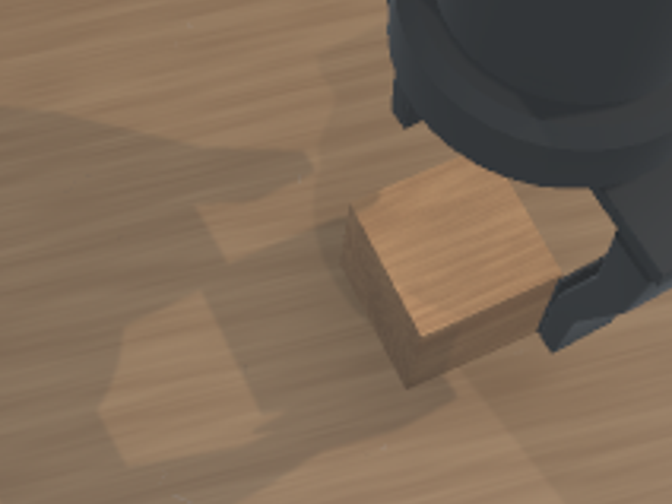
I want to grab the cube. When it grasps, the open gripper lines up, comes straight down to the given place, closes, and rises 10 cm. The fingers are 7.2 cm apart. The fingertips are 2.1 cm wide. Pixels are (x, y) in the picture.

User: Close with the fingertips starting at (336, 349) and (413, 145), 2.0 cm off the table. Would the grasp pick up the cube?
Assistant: No
